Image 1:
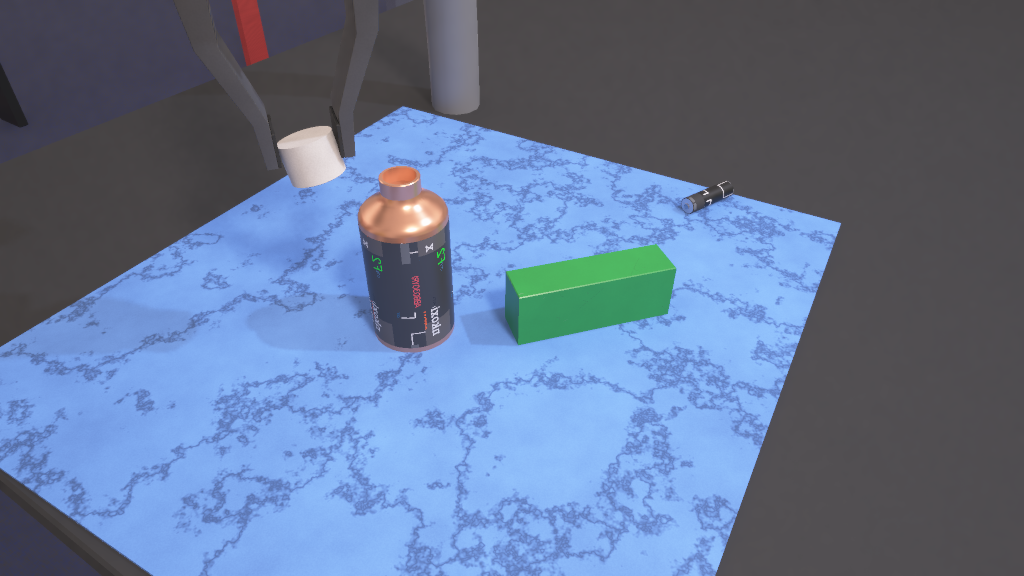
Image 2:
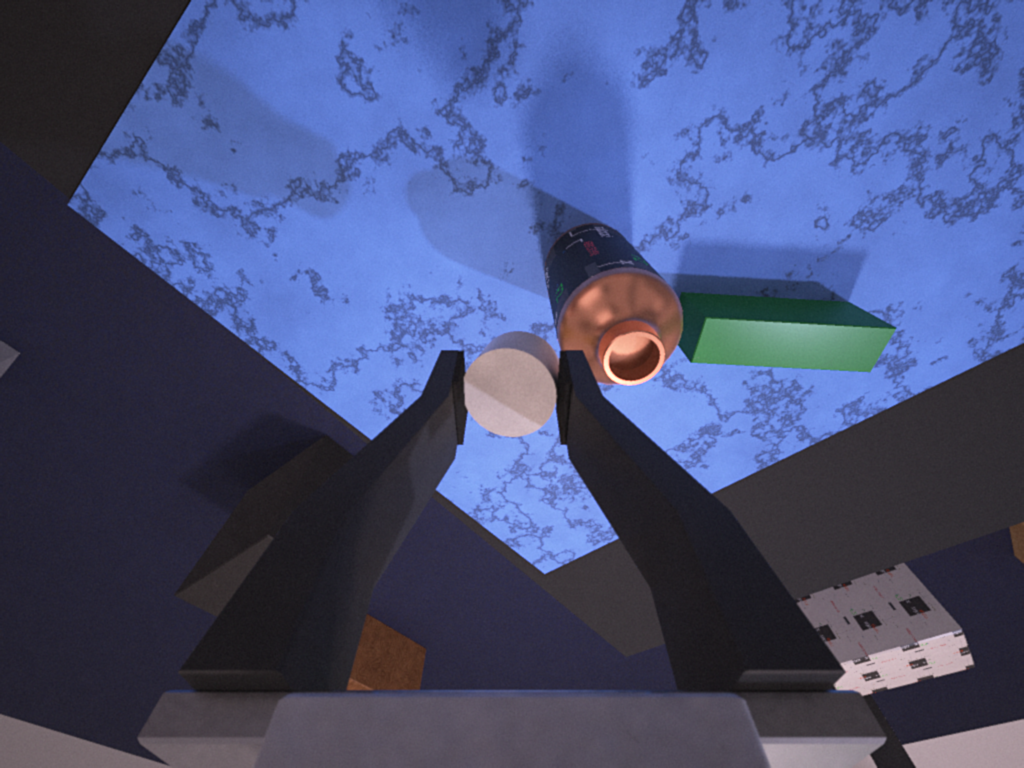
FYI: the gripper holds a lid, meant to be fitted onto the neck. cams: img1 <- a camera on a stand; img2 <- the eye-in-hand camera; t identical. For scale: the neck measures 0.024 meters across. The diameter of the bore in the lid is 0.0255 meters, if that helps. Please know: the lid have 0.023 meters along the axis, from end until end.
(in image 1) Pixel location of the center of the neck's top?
(399, 175)
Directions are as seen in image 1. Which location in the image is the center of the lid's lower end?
(319, 175)
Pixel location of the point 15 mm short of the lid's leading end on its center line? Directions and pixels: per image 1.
(309, 150)
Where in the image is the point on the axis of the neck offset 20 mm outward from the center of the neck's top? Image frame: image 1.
(396, 143)
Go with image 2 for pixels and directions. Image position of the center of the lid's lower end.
(519, 371)
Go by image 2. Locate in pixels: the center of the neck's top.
(634, 359)
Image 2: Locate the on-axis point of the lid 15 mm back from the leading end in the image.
(512, 385)
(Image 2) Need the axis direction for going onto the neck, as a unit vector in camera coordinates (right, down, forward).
[0.00, -0.53, 0.85]
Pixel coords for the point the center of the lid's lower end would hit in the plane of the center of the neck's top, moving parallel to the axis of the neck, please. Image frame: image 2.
(519, 360)
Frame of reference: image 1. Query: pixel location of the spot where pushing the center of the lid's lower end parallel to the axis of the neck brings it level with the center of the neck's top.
(321, 189)
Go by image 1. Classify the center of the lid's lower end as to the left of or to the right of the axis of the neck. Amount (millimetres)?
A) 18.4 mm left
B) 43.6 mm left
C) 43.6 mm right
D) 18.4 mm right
B
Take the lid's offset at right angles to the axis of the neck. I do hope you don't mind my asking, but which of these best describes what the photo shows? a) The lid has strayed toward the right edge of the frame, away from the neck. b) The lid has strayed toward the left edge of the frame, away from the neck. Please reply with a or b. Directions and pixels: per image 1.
b
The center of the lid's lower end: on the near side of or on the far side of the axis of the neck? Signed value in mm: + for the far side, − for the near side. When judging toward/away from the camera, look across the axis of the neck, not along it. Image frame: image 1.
-5.8
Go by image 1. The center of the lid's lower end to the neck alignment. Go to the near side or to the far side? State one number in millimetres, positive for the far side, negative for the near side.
5.8
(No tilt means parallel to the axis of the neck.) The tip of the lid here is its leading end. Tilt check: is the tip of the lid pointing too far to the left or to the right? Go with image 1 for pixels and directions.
right
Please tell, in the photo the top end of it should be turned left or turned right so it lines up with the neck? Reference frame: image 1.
right
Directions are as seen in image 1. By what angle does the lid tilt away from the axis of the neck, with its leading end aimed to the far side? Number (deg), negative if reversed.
-10
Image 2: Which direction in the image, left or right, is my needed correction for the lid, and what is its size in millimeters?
Right, 42.0 mm
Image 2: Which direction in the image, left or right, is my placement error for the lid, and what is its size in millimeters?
Left, 42.0 mm
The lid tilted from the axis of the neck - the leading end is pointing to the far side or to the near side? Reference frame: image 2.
far side
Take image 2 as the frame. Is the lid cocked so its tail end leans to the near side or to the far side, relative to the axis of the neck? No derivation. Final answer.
near side
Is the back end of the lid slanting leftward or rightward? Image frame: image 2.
It slants leftward.
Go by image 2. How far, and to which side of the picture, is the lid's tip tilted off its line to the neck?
6° to the right
